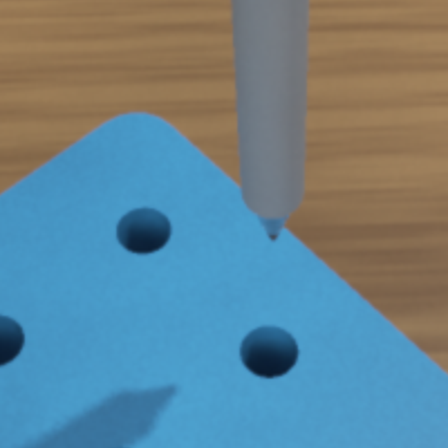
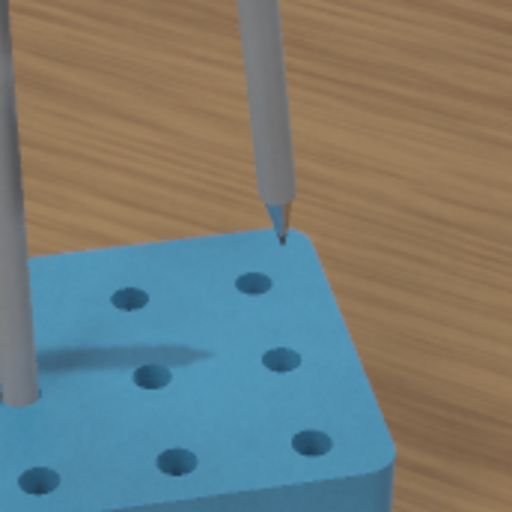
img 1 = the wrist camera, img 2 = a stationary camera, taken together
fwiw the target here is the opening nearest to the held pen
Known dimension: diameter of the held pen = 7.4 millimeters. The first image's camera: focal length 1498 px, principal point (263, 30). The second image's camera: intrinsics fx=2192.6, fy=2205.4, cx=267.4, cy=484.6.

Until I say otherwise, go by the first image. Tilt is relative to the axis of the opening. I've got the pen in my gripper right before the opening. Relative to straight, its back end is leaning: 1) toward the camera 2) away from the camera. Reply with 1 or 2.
1
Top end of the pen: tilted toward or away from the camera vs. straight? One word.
toward
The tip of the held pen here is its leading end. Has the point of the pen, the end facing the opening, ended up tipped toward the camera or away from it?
Away from it
